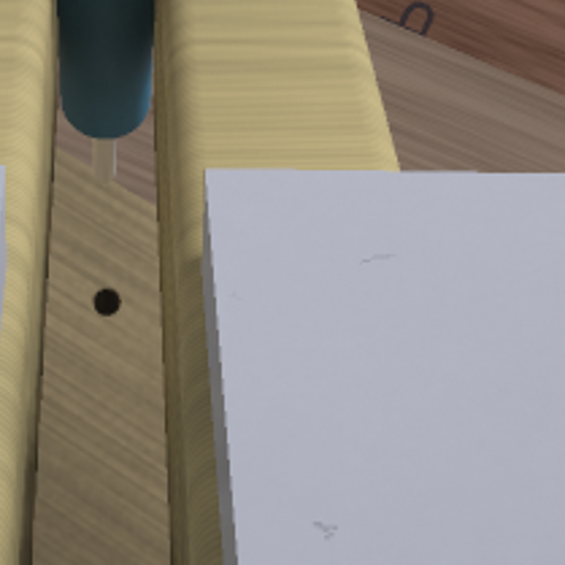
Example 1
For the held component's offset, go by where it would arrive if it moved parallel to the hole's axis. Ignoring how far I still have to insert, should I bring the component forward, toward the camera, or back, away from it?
I should bring it forward.

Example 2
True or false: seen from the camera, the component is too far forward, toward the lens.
False
